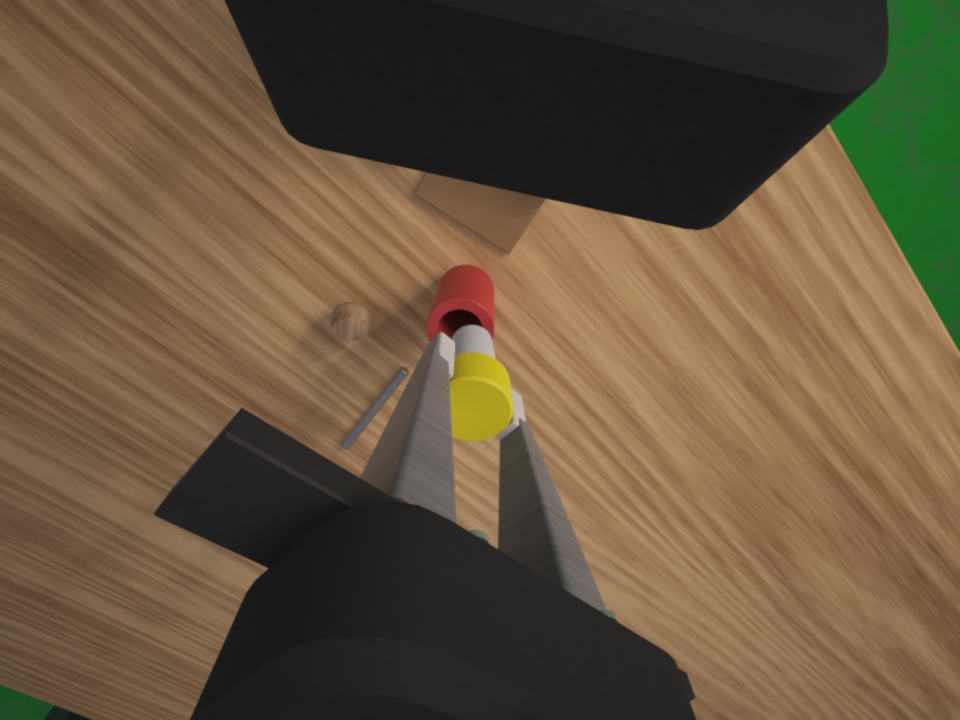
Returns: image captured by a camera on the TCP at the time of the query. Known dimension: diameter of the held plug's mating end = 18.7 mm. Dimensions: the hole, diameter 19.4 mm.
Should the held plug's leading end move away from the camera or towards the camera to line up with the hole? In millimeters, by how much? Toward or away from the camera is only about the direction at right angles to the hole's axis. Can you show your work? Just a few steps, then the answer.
Tip at [471, 343], hole at [460, 330]
Gap along the axis ≈ 9.7 mm
Pushed straight in, it lands at [473, 332]
Its miss has a component of 0.5 px away from the camera
Scale that way ≈ 2.15 px/mm
Offset = 0.5 / 2.15 = 0.2 mm
Final answer: towards, 0.2 mm
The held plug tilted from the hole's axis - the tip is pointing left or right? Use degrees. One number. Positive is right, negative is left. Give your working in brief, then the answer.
Tip at [471, 343]
30 mm back along its center line: [472, 385]
If it were straight, that would be at [468, 382]
The difference has a component of 4.6 px right
At about 2.9 px/mm, that's 4.6 / 2.9 = 1.6 mm
Its rear end leans asin(1.6 / 30) = 3° that way, so its tip points left
Final answer: -3
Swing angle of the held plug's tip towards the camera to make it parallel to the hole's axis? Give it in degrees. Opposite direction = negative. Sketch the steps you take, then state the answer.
If it were straight, the held plug would be seen about 27° from end-on
It's seen about 29° from end-on
Its rear end leans 29 - 27 = 2° away from the camera, so its tip points towards the camera
Final answer: -2
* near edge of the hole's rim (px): [462, 309]
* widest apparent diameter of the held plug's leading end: 40 px
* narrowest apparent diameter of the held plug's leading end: 35 px
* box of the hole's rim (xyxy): [437, 309, 483, 350]
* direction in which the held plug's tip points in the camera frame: [-0.02, -0.52, 0.85]
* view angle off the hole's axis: 25 deg
